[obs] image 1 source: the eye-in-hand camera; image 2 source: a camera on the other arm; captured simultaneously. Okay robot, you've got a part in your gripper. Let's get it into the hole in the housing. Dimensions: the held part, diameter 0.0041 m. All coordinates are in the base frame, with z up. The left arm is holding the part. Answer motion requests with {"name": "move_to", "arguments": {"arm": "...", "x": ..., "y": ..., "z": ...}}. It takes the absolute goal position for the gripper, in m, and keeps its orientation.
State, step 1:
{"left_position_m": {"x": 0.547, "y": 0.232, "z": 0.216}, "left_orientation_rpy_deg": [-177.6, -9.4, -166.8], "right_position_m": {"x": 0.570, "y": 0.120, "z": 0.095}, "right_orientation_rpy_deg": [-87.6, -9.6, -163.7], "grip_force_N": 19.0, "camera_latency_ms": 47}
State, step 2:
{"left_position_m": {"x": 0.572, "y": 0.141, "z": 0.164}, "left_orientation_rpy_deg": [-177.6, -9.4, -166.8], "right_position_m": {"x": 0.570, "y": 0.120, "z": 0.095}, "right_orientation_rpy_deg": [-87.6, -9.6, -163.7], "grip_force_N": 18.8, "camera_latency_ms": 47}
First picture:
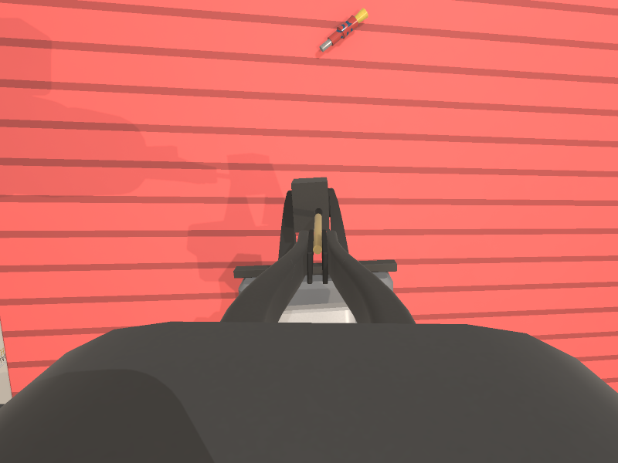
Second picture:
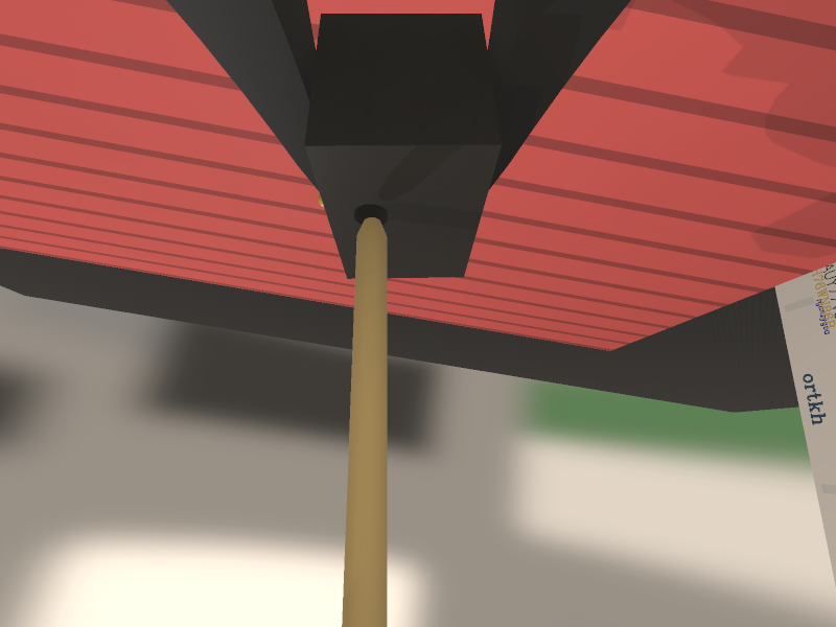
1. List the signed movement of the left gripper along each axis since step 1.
{"x": 0.025, "y": -0.091, "z": -0.052}
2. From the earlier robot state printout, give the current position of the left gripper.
{"x": 0.572, "y": 0.141, "z": 0.164}
